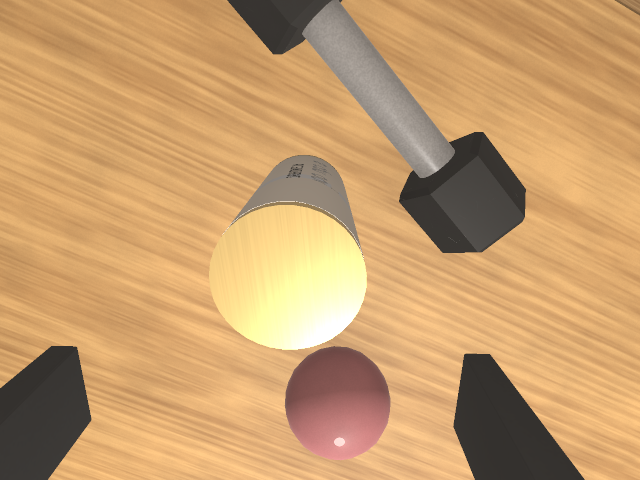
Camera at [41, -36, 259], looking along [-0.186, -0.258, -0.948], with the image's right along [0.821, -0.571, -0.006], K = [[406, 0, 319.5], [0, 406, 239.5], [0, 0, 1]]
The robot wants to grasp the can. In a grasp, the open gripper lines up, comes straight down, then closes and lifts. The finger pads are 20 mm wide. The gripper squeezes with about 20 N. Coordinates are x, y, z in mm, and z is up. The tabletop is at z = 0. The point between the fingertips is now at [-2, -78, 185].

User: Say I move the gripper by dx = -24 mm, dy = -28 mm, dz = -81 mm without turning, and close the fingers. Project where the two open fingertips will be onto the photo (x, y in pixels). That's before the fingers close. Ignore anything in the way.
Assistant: [195, 334] and [382, 337]

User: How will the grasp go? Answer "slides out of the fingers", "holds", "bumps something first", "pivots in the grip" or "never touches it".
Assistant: never touches it
